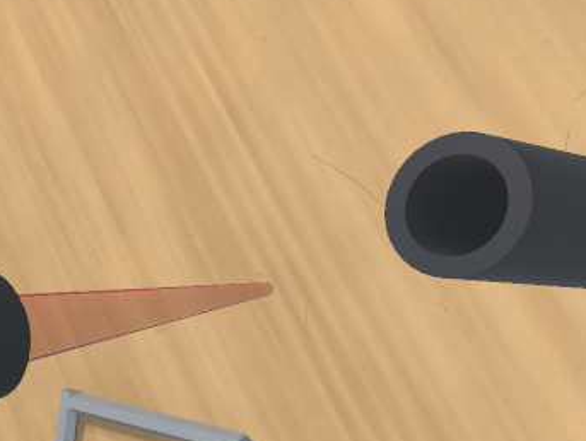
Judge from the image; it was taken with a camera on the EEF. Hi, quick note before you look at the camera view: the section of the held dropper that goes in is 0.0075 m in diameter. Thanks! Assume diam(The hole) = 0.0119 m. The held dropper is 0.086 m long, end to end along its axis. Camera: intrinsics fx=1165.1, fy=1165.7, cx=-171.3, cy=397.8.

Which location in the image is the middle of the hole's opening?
[454, 205]

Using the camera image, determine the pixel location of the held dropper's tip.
[268, 288]

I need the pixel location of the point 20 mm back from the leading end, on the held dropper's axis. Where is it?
[151, 307]

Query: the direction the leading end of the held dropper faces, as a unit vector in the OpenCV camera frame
[0.84, -0.15, 0.53]

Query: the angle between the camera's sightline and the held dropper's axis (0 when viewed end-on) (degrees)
37

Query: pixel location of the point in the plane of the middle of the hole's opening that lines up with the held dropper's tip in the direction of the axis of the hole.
[345, 292]

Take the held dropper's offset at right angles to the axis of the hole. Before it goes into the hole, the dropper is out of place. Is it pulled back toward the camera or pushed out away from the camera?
Pushed out

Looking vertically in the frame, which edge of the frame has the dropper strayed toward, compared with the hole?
The bottom edge

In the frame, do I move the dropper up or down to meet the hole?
up

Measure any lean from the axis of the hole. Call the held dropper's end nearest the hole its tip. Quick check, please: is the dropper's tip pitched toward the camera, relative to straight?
Yes

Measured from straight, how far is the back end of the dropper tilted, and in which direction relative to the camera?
2°, away from the camera
